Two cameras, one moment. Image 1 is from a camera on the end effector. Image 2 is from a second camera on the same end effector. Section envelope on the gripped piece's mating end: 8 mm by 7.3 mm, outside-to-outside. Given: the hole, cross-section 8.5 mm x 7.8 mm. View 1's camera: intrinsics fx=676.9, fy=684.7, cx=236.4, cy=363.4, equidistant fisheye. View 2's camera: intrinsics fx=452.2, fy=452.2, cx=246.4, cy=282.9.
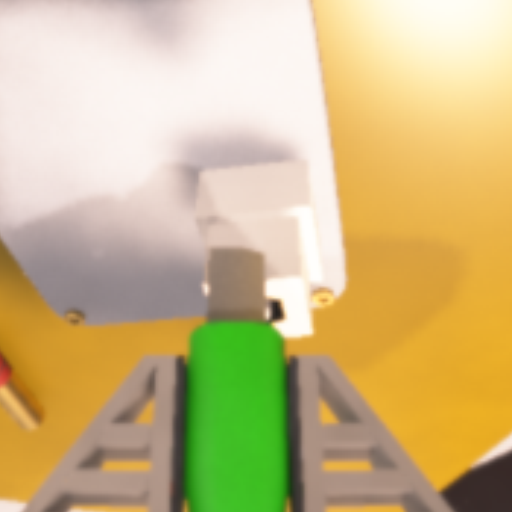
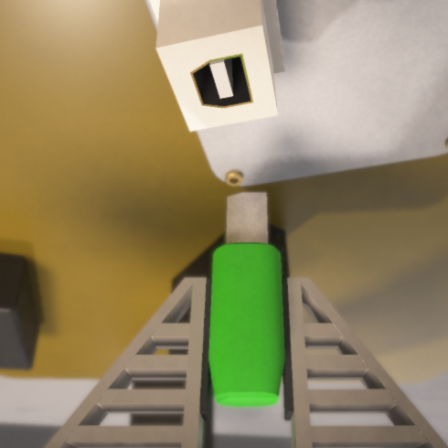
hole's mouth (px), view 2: (222, 84)
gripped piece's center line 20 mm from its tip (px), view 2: (246, 297)
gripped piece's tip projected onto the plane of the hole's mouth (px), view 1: (239, 223)
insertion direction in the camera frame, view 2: [-0.04, -0.89, 0.46]
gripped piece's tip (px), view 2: (246, 205)
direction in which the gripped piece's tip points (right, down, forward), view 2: [0.00, -0.88, 0.48]
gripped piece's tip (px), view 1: (236, 264)
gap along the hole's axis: 7.4 mm
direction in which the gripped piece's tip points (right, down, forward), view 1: [0.00, -0.88, 0.48]
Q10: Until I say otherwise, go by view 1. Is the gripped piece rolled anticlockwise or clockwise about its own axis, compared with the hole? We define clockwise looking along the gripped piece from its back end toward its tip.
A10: clockwise
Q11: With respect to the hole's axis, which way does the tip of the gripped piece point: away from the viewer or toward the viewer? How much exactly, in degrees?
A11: toward, 1.4 deg
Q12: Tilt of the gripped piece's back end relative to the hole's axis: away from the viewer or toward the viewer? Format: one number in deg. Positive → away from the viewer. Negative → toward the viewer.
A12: 1.4
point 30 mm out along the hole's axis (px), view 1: (255, 483)
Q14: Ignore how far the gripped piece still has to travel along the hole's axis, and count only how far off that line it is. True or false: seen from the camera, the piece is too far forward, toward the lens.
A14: True
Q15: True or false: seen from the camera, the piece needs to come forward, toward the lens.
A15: False
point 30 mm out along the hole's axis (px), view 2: (225, 246)
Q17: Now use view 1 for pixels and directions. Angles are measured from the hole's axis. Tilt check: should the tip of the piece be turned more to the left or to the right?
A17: right
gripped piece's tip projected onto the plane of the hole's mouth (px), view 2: (245, 175)
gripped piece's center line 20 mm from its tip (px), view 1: (236, 400)
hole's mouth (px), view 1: (260, 311)
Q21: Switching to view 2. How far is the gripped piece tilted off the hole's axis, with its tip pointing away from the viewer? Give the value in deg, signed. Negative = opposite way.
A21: 1.4
